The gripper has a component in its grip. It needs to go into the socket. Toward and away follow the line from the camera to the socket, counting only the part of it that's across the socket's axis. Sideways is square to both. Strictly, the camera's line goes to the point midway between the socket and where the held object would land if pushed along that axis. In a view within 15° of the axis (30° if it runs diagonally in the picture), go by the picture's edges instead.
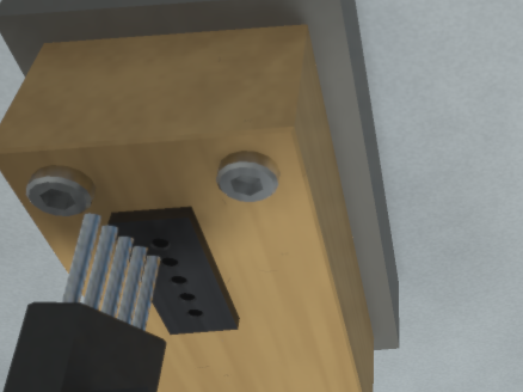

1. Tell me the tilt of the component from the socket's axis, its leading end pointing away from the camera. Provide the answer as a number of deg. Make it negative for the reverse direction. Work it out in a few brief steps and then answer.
If it were straight, the component would be seen about 55° from end-on
It's seen about 76° from end-on
Its rear end leans 76 - 55 = 21° away from the camera, so its leading end points toward the camera
=> -21
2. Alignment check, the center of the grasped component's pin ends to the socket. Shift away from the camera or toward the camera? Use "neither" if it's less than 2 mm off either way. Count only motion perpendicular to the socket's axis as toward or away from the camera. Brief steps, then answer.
Leading end at [126, 238], socket at [178, 281]
Gap along the axis ≈ 4.5 mm
Pushed straight in, it lands at [137, 201]
Its miss has a component of 71.1 px toward the camera
Scale that way ≈ 5.53 px/mm
Offset = 71.1 / 5.53 = 12.9 mm
=> Away
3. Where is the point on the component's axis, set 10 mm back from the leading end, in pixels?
[100, 347]
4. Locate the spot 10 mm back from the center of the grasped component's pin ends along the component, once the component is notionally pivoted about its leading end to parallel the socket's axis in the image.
[95, 333]
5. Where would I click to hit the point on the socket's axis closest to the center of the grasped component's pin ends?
[169, 316]
